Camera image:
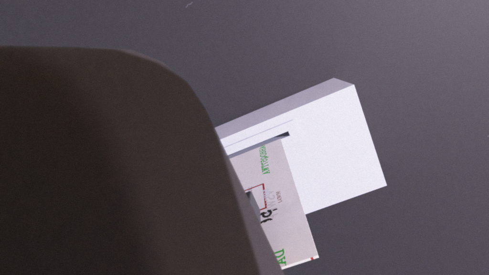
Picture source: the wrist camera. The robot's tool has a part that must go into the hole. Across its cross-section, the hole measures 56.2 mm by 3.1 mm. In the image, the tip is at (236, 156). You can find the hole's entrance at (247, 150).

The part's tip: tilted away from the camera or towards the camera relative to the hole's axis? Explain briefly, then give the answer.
If it were straight, the part would be seen about 21° from end-on
It's seen about 26° from end-on
Its back end leans 26 - 21 = 5° away from the camera, so its tip points towards the camera
So: towards

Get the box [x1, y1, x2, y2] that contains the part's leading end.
[196, 139, 278, 173]

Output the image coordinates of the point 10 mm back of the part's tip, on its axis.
(236, 164)

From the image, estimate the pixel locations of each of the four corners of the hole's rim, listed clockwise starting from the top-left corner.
(206, 164), (287, 131), (289, 135), (208, 168)

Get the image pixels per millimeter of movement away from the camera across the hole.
1.5

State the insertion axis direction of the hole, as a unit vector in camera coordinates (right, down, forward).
[0.03, -0.29, 0.96]

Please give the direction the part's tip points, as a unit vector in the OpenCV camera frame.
[-0.01, -0.38, 0.92]

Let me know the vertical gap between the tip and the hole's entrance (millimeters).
17.9

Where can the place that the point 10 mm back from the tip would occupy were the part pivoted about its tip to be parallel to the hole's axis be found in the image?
(235, 163)

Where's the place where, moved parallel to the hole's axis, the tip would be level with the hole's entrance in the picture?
(238, 146)

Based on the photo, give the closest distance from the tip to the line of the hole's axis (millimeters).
6.2
